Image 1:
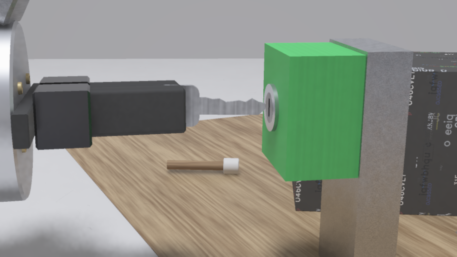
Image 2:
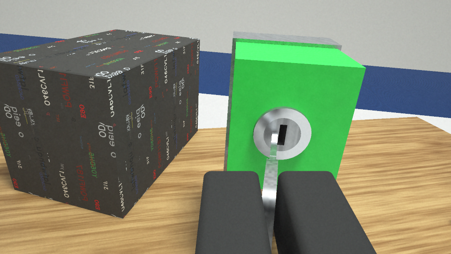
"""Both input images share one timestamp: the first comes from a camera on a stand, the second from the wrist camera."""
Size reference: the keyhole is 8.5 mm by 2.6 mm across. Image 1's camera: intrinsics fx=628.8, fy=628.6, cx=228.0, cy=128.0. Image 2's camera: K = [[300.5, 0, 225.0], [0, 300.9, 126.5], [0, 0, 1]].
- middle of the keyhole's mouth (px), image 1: [269, 107]
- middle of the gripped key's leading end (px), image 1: [265, 105]
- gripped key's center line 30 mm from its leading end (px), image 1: [199, 105]
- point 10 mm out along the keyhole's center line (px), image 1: [247, 108]
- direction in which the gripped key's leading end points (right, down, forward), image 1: [1.00, 0.00, 0.03]
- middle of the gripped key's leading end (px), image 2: [274, 135]
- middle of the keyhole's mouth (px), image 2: [282, 135]
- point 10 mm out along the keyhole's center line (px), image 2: [285, 148]
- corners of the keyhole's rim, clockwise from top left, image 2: [280, 124], [287, 125], [284, 145], [277, 144]
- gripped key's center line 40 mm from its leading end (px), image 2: [268, 206]
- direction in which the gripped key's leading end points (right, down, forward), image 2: [0.19, -0.42, 0.89]
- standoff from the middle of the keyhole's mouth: 1 mm
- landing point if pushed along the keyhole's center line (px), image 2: [274, 134]
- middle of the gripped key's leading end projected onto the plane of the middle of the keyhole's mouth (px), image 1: [267, 105]
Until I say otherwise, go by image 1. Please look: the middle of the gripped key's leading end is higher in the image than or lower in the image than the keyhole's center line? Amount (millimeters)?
higher, 1 mm
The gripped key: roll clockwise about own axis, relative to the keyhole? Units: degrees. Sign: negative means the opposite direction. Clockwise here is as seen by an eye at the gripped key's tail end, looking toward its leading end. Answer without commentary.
-3.5
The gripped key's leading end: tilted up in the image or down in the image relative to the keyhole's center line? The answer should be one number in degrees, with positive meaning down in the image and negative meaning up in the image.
1.7
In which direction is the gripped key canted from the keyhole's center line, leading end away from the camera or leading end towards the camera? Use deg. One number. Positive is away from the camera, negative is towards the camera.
-8.3
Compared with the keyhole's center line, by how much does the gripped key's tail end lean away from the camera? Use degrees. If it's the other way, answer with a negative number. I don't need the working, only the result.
8.3
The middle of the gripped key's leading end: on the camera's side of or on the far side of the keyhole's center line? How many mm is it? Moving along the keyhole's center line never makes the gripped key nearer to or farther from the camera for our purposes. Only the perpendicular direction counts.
far side, 3 mm
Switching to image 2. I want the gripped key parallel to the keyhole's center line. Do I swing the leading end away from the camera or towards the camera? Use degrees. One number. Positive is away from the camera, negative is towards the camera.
-2.9
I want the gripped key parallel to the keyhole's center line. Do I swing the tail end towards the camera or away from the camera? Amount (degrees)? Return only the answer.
away, 2.9°
